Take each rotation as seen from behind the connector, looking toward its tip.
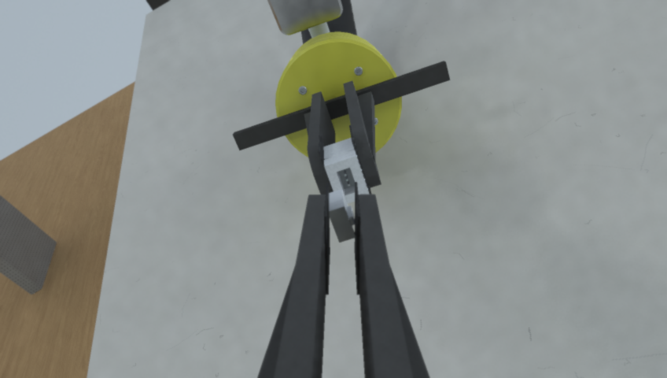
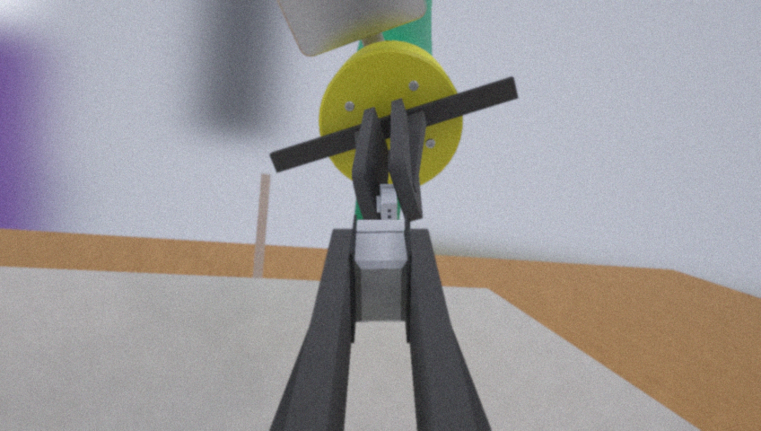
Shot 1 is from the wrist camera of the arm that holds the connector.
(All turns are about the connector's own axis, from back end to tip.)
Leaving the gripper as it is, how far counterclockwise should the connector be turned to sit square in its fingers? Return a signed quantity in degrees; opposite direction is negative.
-18
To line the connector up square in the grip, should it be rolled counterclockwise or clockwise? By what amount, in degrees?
Clockwise, 18 degrees
